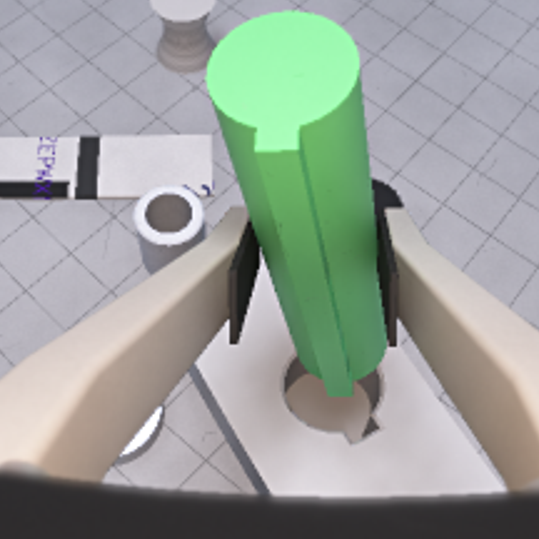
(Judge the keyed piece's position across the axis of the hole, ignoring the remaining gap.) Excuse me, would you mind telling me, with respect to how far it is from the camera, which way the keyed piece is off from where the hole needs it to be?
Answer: Too far from the camera

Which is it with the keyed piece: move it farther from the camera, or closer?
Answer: Move it closer to the camera, 7.0 mm.

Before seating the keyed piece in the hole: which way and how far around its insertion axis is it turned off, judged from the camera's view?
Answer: clockwise 32.1°

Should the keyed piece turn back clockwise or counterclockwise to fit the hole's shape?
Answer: counterclockwise

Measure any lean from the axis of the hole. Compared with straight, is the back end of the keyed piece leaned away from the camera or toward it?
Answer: Toward the camera

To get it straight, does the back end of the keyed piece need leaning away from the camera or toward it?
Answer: Away from the camera

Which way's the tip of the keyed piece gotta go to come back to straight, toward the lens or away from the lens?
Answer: Toward

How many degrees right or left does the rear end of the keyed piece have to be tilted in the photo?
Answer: 9.5° right.
